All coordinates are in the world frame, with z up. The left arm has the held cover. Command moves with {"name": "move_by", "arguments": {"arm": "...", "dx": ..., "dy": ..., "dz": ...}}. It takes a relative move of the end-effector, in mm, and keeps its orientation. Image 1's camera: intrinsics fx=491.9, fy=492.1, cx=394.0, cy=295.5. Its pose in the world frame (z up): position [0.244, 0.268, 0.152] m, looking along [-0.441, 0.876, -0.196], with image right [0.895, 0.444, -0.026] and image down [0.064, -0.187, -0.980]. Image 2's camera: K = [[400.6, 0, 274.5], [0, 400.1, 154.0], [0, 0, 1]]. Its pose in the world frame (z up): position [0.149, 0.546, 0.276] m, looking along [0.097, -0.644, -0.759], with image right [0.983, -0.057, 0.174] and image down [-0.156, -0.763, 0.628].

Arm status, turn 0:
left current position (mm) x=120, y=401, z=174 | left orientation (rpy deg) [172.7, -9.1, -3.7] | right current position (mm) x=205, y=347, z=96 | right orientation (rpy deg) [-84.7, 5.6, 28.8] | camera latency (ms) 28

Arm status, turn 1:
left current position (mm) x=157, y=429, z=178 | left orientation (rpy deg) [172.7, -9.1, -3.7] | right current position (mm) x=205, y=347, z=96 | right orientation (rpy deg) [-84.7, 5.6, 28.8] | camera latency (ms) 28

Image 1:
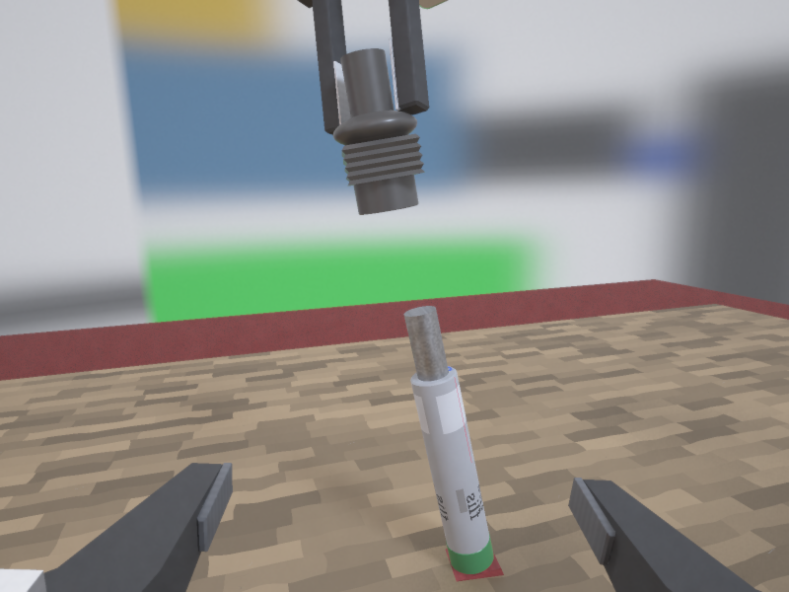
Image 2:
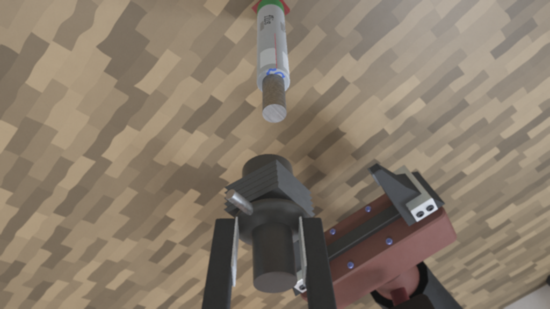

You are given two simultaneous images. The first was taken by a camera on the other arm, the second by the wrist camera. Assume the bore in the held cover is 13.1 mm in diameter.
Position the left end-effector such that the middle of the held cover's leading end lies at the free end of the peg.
{"name": "move_by", "arguments": {"arm": "left", "dx": 10, "dy": 4, "dz": -38}}
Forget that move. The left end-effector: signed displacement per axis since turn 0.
x=37, y=28, z=4
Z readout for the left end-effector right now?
178
